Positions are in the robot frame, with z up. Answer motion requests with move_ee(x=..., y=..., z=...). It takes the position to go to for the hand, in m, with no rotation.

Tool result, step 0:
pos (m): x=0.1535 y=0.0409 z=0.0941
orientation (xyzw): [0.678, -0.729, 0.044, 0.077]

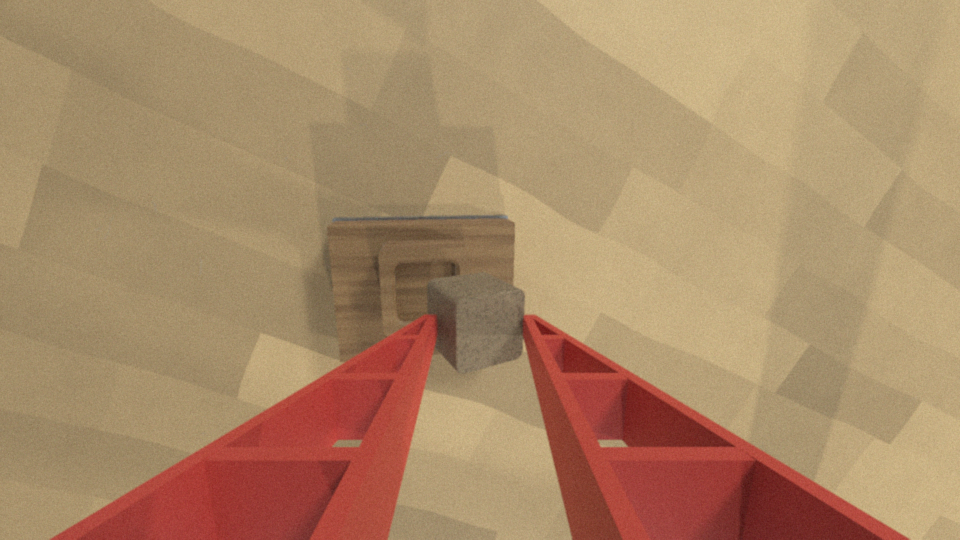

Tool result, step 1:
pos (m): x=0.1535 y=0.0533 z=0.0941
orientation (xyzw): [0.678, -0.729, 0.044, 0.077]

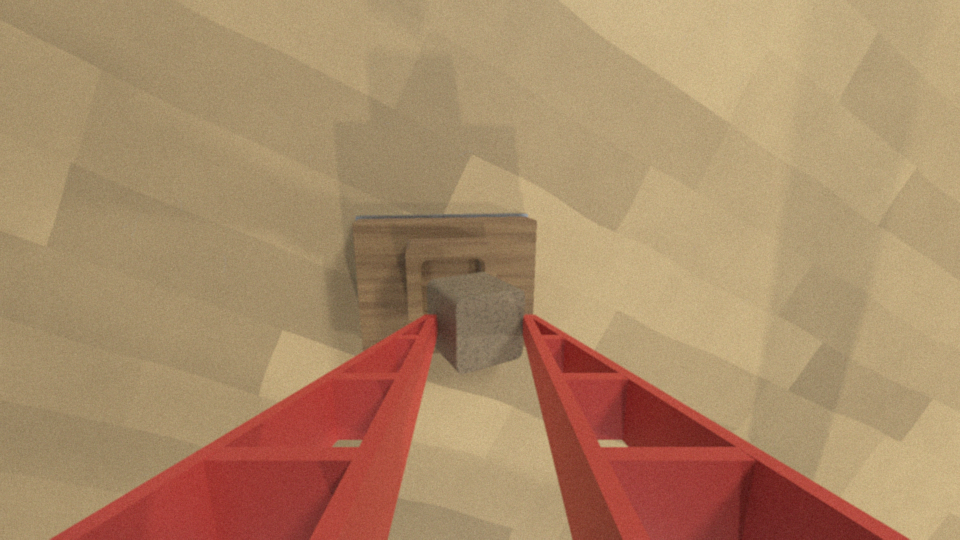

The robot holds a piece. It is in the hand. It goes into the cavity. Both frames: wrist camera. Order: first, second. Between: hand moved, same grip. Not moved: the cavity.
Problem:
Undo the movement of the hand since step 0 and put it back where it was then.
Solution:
move_ee(x=0.1535, y=0.0409, z=0.0941)
